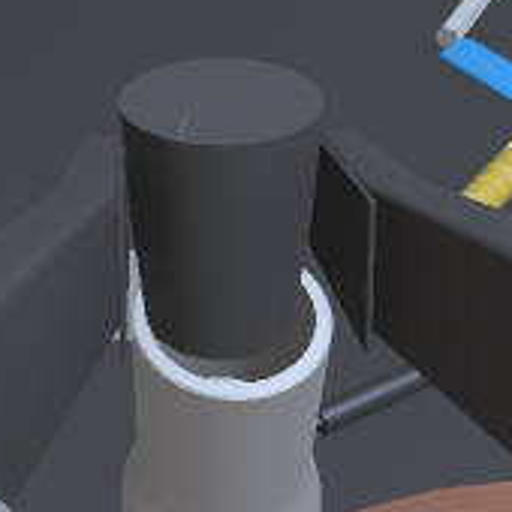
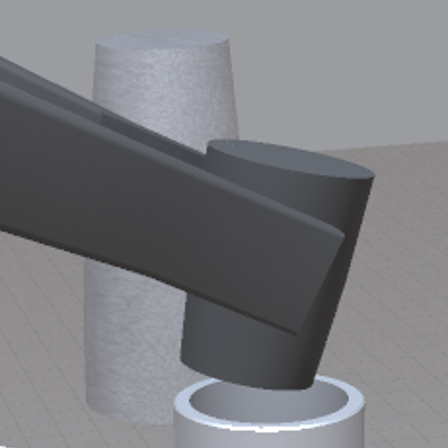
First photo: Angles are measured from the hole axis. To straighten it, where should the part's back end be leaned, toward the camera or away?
It should be leaned toward the camera.
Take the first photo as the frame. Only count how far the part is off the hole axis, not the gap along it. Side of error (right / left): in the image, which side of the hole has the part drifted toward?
Left
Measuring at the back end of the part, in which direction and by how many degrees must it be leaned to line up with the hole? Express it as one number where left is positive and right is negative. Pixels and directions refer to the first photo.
-2°
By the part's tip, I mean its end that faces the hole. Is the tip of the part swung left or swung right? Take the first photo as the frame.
It's swung right.
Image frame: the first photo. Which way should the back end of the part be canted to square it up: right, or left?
It should be canted right.
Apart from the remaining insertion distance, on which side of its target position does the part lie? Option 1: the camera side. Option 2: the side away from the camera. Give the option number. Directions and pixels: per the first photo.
1
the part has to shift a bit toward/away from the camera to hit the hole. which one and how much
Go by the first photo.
away, 3.6 mm
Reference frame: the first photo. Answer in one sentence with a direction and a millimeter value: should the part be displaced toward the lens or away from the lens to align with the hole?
It should be displaced 3.6 mm away from the lens.
